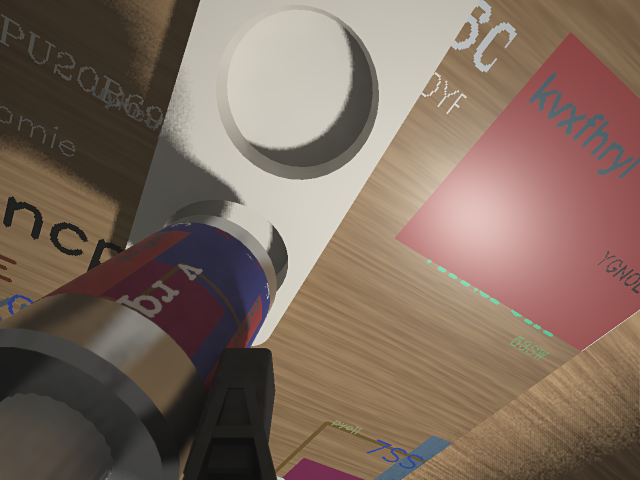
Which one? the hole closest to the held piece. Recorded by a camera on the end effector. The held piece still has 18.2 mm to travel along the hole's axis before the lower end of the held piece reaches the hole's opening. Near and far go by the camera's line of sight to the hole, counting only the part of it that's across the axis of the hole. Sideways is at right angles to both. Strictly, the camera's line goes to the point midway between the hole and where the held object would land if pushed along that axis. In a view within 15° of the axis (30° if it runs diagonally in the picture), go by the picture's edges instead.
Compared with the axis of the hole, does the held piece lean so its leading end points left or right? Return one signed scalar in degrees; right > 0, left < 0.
11.7

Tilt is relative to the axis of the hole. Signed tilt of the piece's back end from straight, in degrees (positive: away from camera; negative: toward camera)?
-2.4°

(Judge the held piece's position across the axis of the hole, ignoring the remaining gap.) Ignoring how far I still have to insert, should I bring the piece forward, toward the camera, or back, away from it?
I should bring it back.

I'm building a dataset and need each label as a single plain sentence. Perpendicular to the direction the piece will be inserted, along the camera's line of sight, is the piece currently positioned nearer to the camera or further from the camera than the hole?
It is positioned nearer to the camera.

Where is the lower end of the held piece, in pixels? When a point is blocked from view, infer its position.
(215, 274)

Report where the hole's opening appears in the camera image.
(224, 259)

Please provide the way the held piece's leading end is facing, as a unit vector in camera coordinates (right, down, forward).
[0.16, -0.36, 0.92]

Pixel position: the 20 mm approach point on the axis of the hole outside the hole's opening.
(210, 290)

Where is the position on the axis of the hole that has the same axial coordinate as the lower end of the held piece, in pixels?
(211, 287)

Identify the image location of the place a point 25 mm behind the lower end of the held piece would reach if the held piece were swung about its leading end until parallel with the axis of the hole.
(192, 325)

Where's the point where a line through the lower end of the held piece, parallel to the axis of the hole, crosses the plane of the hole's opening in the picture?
(227, 248)
